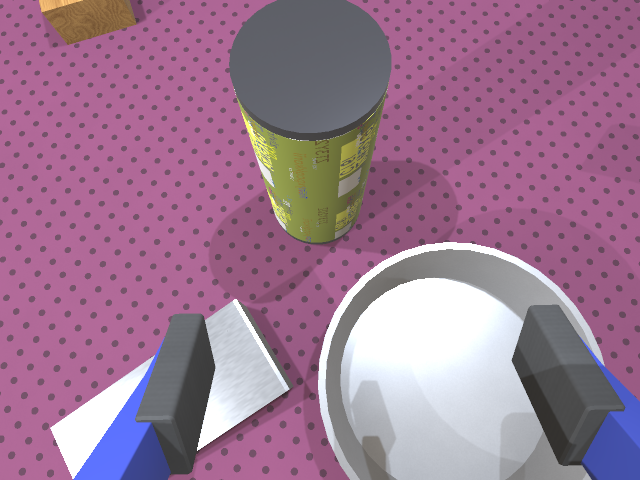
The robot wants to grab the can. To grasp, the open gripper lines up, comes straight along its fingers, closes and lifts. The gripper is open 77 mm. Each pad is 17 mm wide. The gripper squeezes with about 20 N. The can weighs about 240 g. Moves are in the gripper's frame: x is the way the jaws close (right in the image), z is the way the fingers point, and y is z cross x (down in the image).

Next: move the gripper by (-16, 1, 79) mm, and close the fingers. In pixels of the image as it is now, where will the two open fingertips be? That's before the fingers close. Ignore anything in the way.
(209, 194) and (403, 189)

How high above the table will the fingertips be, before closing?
93 mm

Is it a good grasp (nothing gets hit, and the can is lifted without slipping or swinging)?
No.

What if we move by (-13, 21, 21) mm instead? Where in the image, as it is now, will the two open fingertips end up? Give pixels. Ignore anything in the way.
(193, 338) and (437, 332)
